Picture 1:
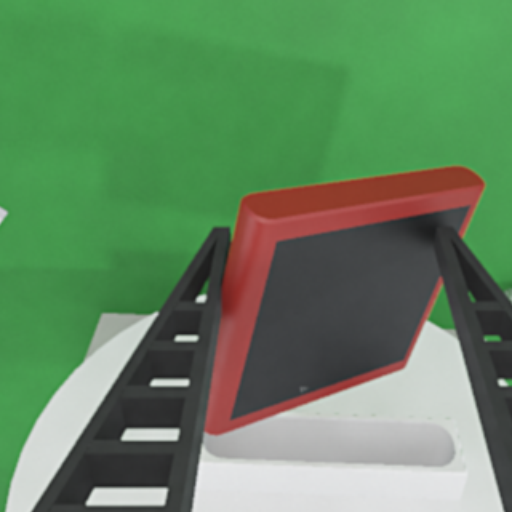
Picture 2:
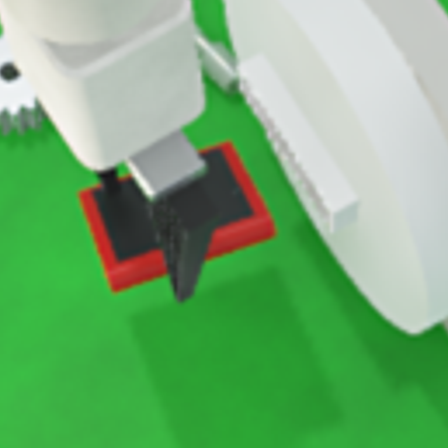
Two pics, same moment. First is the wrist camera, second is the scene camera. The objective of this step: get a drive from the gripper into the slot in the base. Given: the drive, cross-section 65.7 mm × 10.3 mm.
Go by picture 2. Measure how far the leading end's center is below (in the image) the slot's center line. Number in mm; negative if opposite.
7.3
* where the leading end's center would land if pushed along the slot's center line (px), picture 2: (293, 165)
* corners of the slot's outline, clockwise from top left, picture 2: (239, 71), (329, 211), (330, 227), (241, 90)
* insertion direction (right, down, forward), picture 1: [-0.06, 0.86, 0.51]
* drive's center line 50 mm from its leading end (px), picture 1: (359, 238)
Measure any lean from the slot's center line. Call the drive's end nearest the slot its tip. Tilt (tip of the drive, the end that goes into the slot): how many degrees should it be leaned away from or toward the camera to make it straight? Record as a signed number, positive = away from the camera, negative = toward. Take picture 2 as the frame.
4°
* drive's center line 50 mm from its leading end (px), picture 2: (128, 229)
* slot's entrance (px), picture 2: (284, 148)
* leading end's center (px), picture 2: (253, 186)
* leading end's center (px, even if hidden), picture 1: (309, 386)
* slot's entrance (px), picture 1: (329, 439)
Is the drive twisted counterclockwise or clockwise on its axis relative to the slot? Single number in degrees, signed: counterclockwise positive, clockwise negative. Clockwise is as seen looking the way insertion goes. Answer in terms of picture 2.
32
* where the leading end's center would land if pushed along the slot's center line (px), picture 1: (305, 429)
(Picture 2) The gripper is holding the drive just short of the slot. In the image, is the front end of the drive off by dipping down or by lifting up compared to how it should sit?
down
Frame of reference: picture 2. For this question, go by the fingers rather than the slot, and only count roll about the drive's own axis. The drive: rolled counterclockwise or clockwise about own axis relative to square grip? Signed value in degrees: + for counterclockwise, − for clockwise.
32
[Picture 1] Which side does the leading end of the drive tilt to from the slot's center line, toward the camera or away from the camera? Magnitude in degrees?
toward, 1°
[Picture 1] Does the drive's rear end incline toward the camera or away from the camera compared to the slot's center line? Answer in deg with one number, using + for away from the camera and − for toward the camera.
1
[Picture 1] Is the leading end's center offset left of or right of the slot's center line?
left
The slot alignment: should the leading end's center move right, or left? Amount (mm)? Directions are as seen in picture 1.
right, 7.0 mm
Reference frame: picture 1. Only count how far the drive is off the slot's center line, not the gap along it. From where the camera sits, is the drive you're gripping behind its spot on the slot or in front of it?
Behind
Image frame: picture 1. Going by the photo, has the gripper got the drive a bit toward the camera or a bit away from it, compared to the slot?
A bit away from the camera, 2.1 mm.
